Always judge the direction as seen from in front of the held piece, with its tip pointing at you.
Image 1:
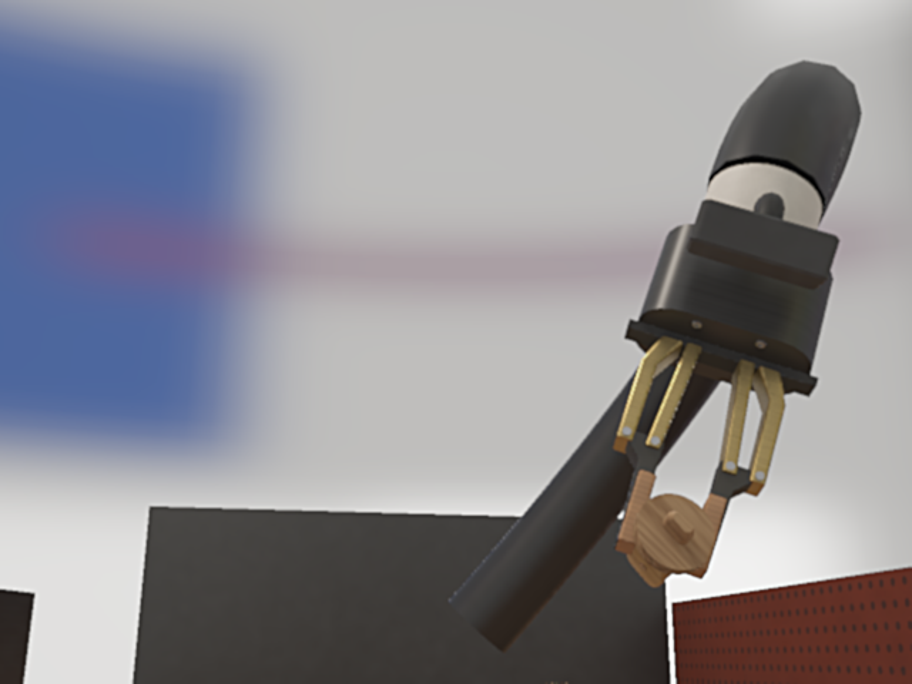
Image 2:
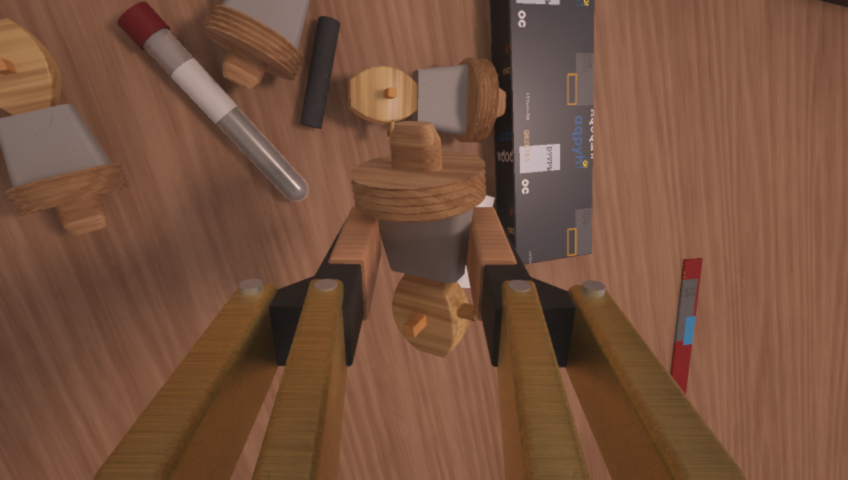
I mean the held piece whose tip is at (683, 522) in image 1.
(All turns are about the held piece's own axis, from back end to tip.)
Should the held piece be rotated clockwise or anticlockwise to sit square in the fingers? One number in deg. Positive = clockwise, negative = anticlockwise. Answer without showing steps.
-31
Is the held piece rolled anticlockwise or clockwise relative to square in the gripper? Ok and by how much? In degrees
Clockwise, 31 degrees
